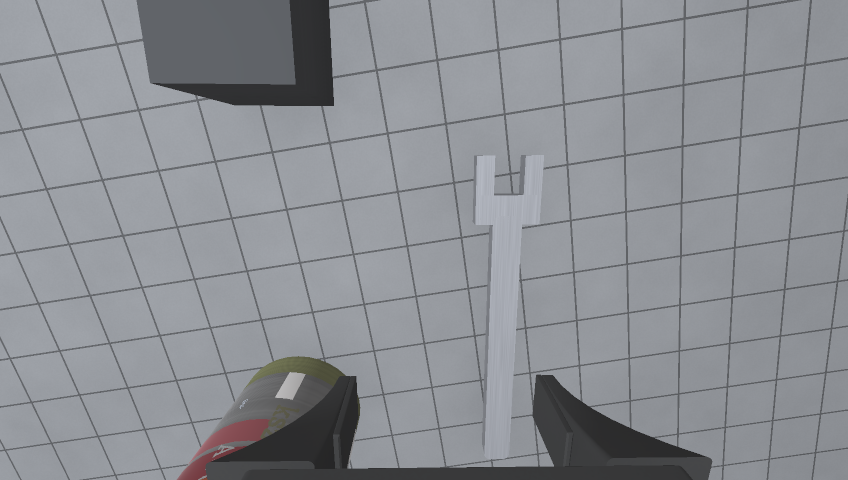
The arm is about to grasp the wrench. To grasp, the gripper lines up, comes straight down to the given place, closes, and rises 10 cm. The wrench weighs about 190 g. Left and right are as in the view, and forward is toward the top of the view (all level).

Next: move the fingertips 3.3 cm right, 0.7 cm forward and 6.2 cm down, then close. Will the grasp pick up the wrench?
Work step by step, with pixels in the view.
Open fingertips: [440, 306] and [560, 305]
Their height above the table: 0.5 cm
Way in: clear.
The fingers overlap it by 0.3 cm from their tips.
Width at the pads: 1.3 cm
Once gripped, the pads press on it head-on.
Weight: about 190 g
Center of mass: [501, 306], 0.1 cm horizontally from the middle of where it's gripped
The pads can hold that.
Answer: Yes

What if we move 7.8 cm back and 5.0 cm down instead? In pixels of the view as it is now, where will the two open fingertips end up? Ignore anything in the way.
[379, 458] and [494, 457]

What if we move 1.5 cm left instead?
[315, 396] and [492, 395]
